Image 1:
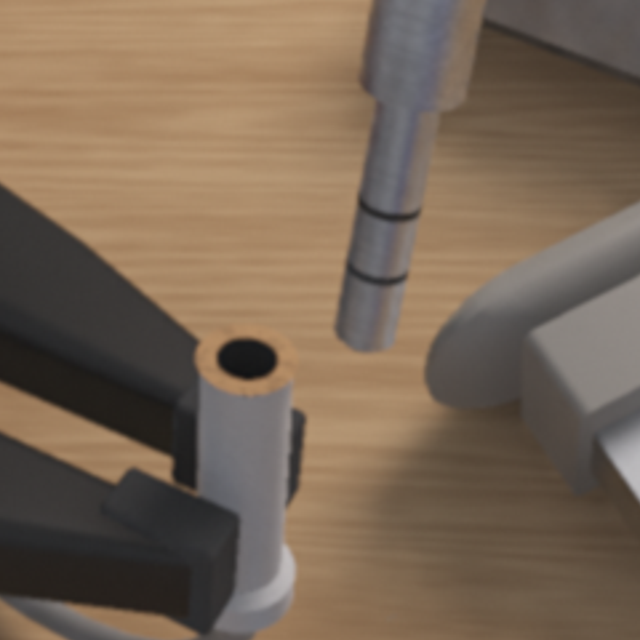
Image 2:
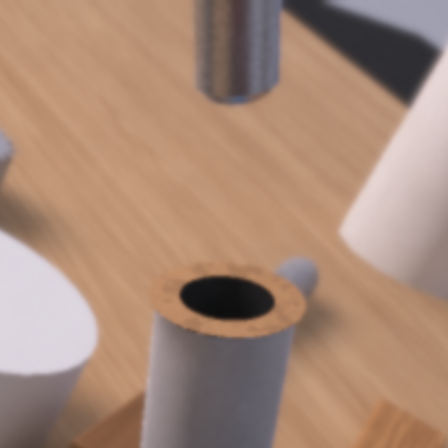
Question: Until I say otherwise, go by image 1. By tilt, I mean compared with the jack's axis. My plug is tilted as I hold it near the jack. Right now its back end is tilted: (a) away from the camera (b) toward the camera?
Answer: a

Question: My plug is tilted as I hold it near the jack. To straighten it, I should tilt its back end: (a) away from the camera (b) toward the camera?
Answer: b

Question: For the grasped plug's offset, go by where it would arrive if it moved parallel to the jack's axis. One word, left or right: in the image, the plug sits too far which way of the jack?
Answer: right

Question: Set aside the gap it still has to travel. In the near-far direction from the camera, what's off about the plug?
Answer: It's too near the camera.

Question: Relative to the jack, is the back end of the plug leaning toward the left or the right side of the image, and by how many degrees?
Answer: Toward the right side, 5 degrees
